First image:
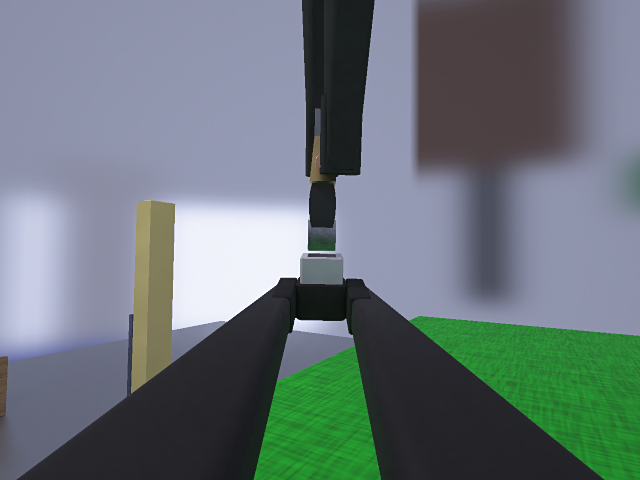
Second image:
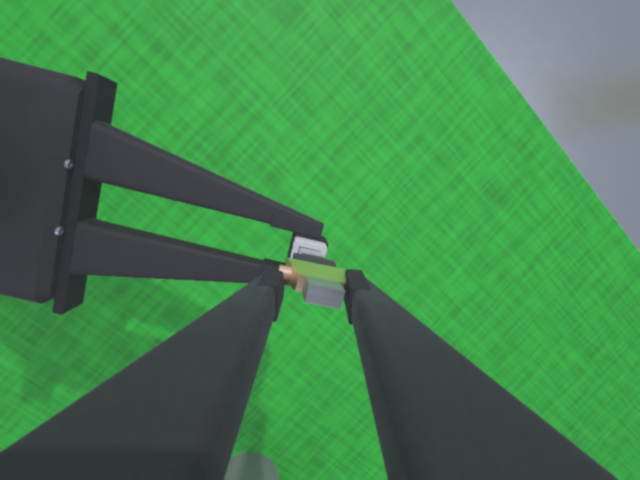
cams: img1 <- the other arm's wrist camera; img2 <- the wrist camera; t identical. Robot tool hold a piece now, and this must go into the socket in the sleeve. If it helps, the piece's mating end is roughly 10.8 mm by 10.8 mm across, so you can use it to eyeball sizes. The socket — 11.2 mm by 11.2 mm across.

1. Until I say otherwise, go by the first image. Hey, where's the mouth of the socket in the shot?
[321, 255]
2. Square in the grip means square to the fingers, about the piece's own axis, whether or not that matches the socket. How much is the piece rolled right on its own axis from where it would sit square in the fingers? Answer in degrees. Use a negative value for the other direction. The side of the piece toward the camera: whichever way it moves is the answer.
-11
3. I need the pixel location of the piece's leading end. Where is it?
[321, 250]
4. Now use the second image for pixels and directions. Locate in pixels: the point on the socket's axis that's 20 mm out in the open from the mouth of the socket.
[308, 269]
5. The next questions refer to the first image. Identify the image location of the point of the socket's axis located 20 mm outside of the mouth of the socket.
[322, 205]
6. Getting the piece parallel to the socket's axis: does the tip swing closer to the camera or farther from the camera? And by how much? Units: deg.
Farther, 5°
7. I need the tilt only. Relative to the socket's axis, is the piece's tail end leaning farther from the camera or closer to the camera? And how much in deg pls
Farther, 5°
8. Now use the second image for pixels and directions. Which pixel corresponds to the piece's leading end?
[307, 259]
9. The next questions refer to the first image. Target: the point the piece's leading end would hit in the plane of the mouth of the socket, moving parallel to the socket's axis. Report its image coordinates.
[321, 255]
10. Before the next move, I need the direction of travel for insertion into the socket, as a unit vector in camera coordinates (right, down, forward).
[-0.02, 1.00, 0.08]
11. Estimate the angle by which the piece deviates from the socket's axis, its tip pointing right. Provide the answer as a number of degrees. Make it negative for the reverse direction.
0
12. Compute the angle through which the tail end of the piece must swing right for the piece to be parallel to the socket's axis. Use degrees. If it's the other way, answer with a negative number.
0
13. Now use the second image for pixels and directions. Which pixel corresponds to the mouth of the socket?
[307, 259]
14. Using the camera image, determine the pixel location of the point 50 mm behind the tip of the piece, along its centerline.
[323, 292]
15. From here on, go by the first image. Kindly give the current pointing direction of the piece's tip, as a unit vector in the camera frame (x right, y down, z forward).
[-0.02, 1.00, -0.01]
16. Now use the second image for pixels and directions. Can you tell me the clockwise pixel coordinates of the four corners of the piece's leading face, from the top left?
[300, 247], [320, 252], [315, 271], [295, 267]
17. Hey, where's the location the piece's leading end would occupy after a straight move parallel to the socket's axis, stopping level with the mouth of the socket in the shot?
[307, 259]
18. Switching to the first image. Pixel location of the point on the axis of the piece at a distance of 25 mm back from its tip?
[322, 188]
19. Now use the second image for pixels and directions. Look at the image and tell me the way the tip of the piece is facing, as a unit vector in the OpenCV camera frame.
[-0.14, -0.19, 0.97]
